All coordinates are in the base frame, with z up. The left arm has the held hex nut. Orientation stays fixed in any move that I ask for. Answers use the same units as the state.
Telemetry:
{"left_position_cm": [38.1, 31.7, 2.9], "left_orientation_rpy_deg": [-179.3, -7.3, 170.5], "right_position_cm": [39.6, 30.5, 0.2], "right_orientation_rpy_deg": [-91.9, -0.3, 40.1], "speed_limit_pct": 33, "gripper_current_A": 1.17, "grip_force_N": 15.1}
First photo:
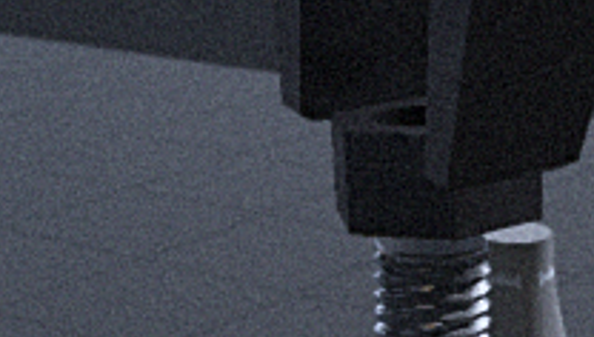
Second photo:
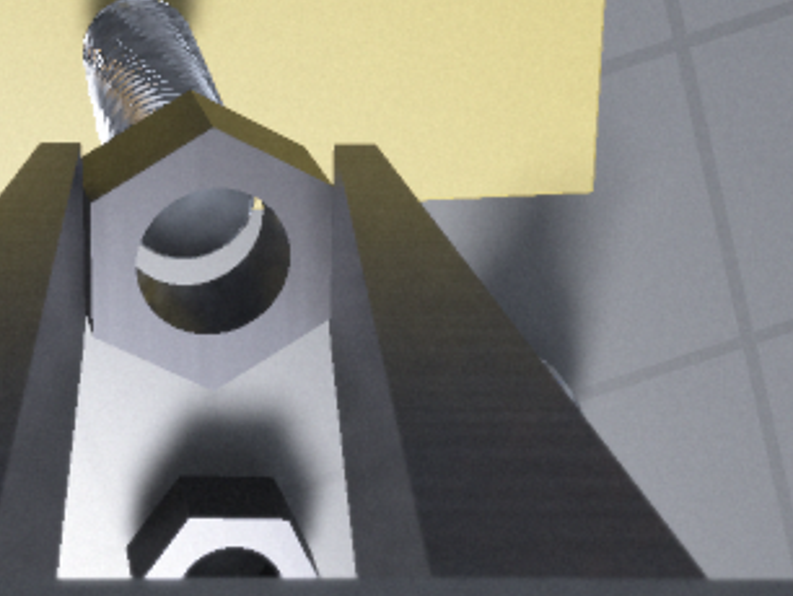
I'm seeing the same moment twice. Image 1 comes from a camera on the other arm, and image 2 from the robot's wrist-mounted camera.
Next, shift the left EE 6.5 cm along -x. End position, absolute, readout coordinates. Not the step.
[31.6, 31.7, 2.9]
